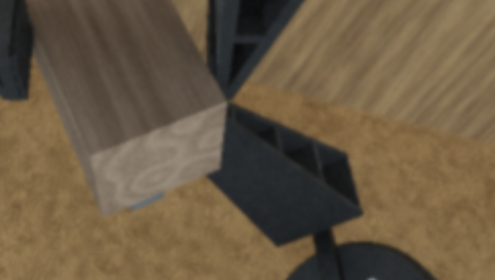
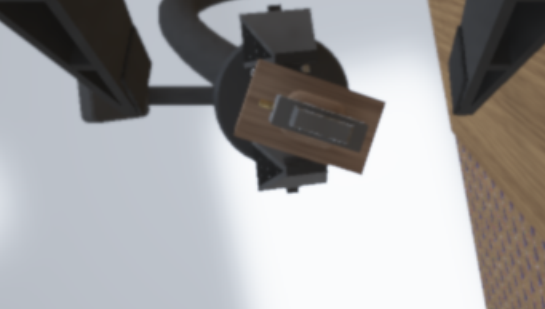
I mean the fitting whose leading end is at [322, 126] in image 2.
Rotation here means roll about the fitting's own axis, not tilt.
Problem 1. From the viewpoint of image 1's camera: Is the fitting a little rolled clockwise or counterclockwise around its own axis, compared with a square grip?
counterclockwise
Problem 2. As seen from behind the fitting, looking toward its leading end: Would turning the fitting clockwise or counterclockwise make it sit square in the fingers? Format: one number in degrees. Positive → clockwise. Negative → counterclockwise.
+24
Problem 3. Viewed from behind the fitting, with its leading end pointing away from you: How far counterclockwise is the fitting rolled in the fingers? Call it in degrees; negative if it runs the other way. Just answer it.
+24
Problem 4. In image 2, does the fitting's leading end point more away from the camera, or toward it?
toward
